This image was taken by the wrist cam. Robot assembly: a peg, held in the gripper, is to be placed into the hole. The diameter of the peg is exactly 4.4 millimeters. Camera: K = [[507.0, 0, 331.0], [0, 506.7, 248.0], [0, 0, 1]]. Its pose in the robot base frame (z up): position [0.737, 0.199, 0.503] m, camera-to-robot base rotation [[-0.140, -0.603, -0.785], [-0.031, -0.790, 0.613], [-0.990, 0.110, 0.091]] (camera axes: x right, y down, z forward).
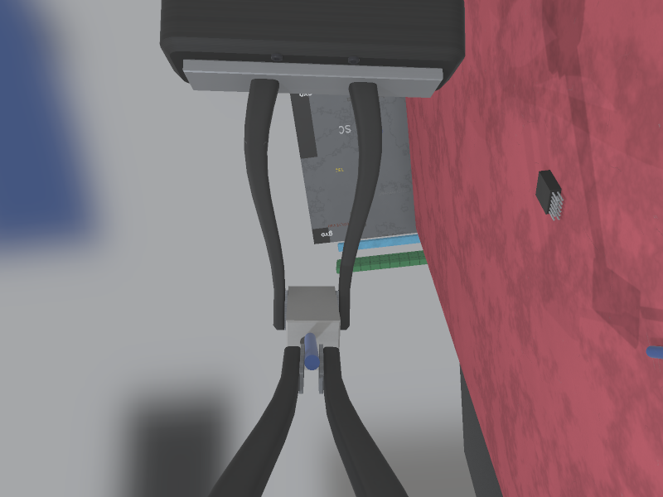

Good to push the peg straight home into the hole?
Not yet. Swing the peg's back end 20° farther from the camera, pivoting on its tip. Shift the peg 1.6 mm left and 2.3 mm farther from the camera. Then slide it straight in.

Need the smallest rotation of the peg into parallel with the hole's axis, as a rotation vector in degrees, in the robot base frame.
[-3, 0, -20]

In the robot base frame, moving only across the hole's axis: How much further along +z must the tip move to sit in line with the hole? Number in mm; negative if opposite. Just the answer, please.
1.9

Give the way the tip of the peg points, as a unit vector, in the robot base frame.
[-0.81, 0.57, 0.15]

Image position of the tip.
(310, 338)

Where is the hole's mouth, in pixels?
(306, 341)

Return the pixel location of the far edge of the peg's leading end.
(310, 343)

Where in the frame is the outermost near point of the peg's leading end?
(310, 332)

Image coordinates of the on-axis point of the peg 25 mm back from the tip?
(310, 346)

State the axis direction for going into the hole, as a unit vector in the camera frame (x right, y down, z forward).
[-0.06, -0.29, 0.96]

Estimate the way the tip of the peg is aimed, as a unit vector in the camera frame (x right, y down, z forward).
[-0.05, 0.06, 1.00]

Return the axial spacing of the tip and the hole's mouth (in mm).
1.4

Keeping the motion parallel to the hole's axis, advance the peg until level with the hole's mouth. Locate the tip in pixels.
(310, 336)

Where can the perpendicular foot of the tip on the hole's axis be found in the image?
(306, 343)
